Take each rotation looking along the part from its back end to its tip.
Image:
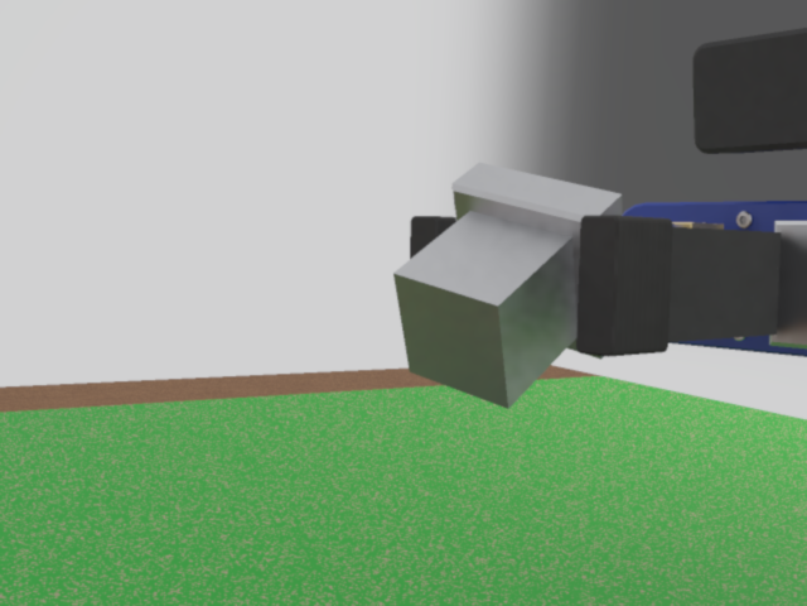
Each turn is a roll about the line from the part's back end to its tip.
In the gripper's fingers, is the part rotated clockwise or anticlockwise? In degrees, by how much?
16 degrees anticlockwise
